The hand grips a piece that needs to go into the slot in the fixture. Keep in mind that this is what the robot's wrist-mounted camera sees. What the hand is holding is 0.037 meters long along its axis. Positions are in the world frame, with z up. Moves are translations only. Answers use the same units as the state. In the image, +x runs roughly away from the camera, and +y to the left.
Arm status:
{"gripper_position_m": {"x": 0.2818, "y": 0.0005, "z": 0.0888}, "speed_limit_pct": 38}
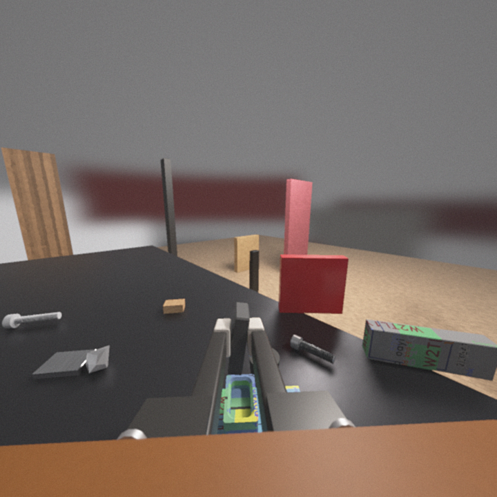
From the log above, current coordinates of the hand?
{"x": 0.2818, "y": 0.0005, "z": 0.0888}
